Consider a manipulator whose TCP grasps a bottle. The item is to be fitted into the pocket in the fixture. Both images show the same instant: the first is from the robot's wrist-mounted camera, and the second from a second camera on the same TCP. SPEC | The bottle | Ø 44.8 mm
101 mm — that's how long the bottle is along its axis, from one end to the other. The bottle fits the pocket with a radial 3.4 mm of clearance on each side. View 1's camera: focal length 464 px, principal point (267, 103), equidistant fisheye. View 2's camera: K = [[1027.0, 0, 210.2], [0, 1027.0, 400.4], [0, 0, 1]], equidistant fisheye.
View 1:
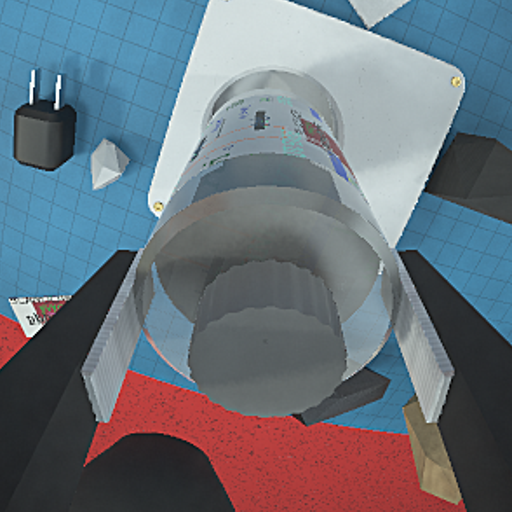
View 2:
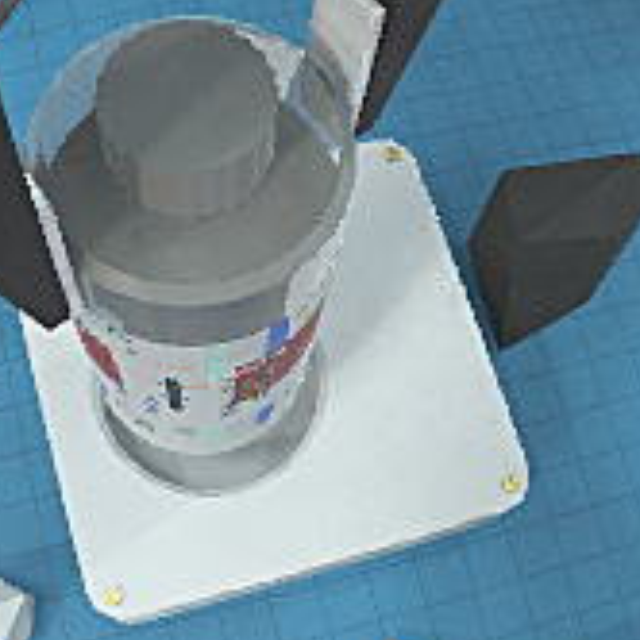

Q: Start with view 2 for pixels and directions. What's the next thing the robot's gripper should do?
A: It's lined up and straight, so guide it straight in.
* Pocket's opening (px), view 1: (272, 138)
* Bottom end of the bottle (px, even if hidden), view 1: (267, 152)
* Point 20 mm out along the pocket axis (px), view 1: (273, 153)
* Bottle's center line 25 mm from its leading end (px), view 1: (267, 178)
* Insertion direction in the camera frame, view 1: [0.00, -0.19, 0.98]
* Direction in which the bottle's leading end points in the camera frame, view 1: [0.00, -0.20, 0.98]
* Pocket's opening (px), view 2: (209, 378)
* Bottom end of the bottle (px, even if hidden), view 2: (199, 353)
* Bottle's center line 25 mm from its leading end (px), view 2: (197, 312)
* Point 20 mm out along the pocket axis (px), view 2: (208, 351)
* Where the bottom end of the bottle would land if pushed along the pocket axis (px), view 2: (201, 381)
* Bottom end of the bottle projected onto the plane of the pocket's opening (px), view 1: (267, 136)

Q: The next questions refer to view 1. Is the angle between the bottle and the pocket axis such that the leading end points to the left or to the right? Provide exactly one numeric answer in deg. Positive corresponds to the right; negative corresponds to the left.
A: 0

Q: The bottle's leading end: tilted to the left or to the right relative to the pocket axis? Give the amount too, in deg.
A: 0°
